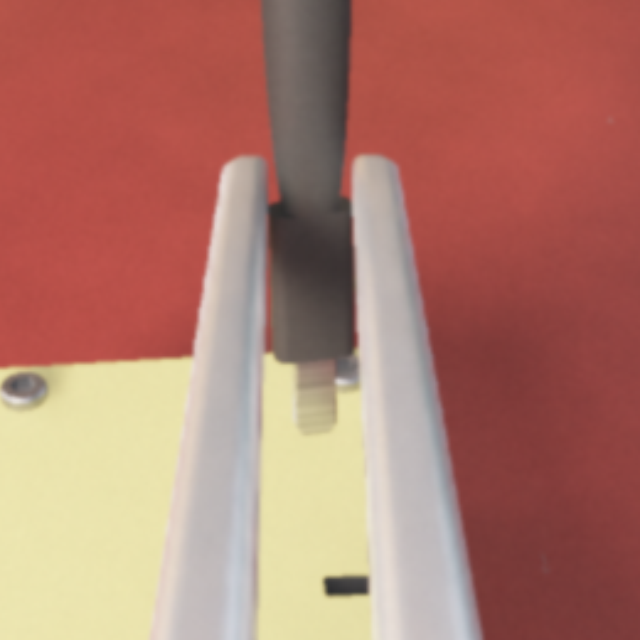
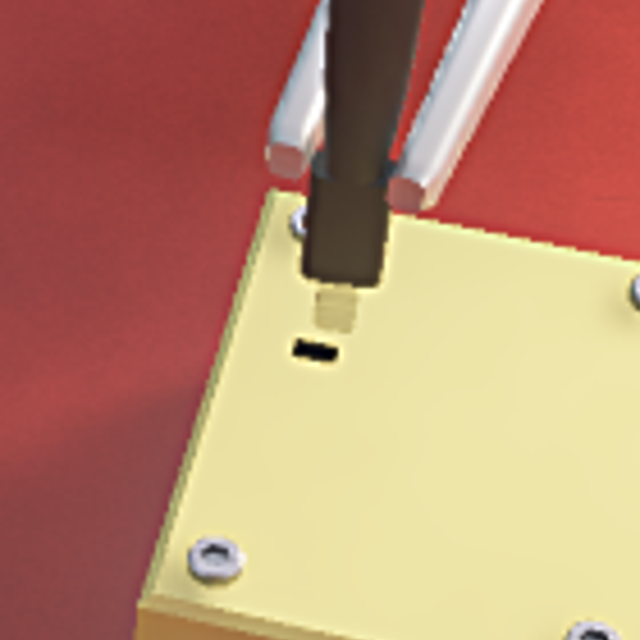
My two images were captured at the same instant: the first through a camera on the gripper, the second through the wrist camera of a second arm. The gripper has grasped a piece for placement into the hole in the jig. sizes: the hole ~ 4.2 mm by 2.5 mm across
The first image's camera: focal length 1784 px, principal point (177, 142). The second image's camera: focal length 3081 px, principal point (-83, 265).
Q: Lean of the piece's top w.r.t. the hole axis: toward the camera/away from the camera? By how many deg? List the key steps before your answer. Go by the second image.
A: If it were straight, the piece would be seen about 45° from end-on
It's seen about 36° from end-on
Its top leans 45 - 36 = 9° toward the camera, so its leading end points away from the camera
=> 9 deg toward
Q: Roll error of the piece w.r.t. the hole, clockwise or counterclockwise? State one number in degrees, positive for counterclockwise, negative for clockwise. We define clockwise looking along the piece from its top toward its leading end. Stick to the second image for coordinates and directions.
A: 5
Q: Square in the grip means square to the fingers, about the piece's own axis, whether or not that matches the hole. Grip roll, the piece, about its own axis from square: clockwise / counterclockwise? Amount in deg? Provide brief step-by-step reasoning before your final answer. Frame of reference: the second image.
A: Across its leading end, its midline runs from (318, 323) to (348, 327)
Square in the fingers, that would run from (319, 320) to (348, 329)
So it's rolled about 11° counterclockwise
=> 11 deg counterclockwise
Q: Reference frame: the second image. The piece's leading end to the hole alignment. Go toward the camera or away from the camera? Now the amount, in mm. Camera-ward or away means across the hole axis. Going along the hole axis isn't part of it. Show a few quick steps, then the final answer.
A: The second image: leading end at (333, 325), hole at (315, 351)
The first image: leading end at (315, 429), hole at (347, 585)
Let g be the gap along the axis, d the offset away from the second image's camera, and s the offset to the right in the second image
s ≈ 1.3 mm
In the second image it looks 2.5 mm out along the axis: 0.7 g + 0.71 d = 2.5
In the first image it looks 13.4 mm out along the axis: 0.68 g - 0.71 d - 0.18 s = 13.4
Solving: g = 11.7 mm, d = -8.0 mm
=> 8.0 mm away
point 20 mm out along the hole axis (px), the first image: (351, 416)
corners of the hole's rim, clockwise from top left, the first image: (321, 576), (368, 573), (372, 595), (325, 597)
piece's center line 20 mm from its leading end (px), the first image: (310, 230)
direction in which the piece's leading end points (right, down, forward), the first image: [0.05, 0.91, 0.41]
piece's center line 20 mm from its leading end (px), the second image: (352, 184)
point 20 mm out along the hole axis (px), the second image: (336, 194)
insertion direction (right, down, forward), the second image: [0.00, 0.72, 0.70]
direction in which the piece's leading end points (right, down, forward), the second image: [0.03, 0.60, 0.80]
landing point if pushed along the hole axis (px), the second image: (321, 414)
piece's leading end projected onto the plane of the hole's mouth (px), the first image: (313, 524)
